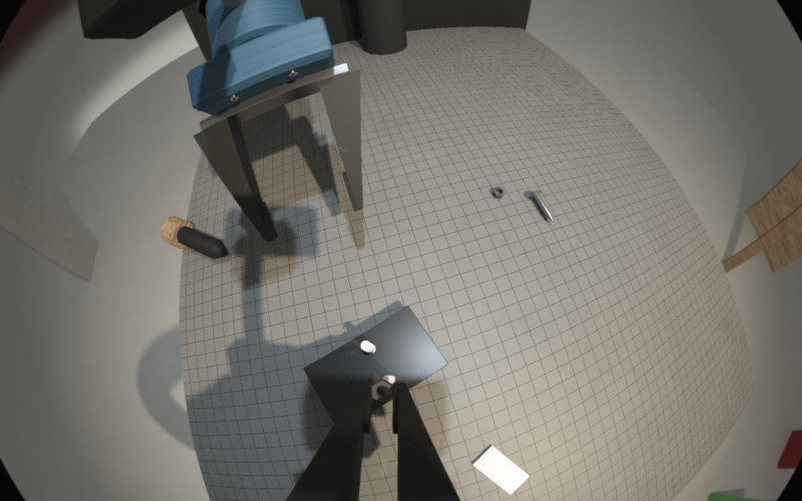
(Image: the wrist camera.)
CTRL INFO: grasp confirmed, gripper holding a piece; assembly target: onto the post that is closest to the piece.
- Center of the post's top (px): (387, 380)
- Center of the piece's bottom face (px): (383, 389)
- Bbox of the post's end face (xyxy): [382, 375, 392, 385]
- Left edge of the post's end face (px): (382, 380)
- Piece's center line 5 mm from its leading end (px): (382, 391)
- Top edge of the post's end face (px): (387, 375)
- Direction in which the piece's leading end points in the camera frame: [0.00, 0.30, 0.95]
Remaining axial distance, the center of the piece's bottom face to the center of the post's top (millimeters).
Hard to tell when looking along the axis: probably 15 to 32 mm. A side view would settle it.
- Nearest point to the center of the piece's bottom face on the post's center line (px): (383, 381)
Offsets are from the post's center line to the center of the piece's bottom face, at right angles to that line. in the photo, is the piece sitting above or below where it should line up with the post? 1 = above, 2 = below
2
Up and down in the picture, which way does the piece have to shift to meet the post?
Up
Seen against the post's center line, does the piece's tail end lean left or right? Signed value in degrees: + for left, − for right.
-3
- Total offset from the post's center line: 4.2 mm
